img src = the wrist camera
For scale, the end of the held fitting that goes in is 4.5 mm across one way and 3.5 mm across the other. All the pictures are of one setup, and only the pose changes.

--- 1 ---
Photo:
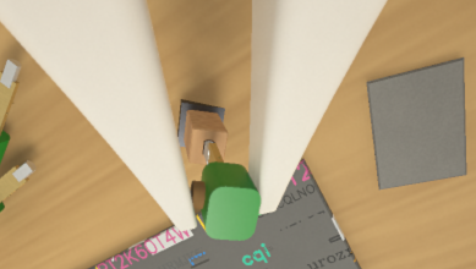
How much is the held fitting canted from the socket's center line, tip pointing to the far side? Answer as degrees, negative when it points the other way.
0.0

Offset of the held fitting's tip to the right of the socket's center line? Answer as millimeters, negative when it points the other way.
0.0

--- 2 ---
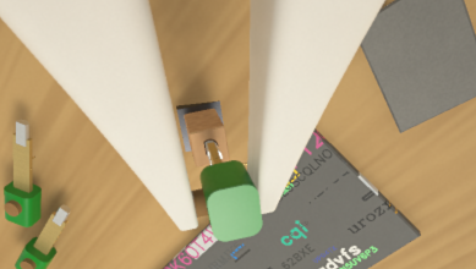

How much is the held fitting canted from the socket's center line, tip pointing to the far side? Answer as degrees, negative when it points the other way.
0.0

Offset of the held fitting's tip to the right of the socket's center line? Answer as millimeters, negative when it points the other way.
0.0

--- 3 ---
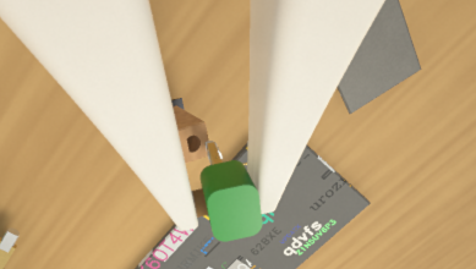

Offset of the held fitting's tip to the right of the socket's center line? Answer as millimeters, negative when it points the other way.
4.5

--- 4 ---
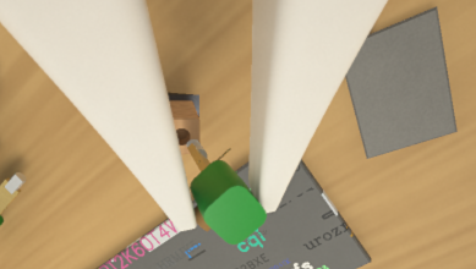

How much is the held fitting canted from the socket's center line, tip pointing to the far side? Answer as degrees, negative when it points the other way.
-2.9

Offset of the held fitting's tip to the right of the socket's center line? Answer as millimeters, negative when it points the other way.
2.6

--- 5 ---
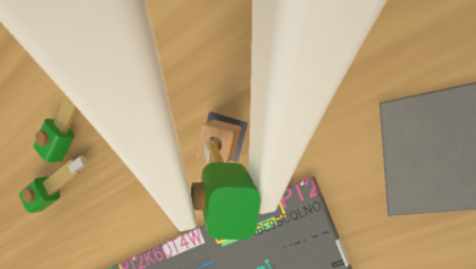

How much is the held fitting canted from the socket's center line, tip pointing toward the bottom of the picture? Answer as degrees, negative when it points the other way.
-11.2

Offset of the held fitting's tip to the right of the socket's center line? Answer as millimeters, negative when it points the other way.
0.0
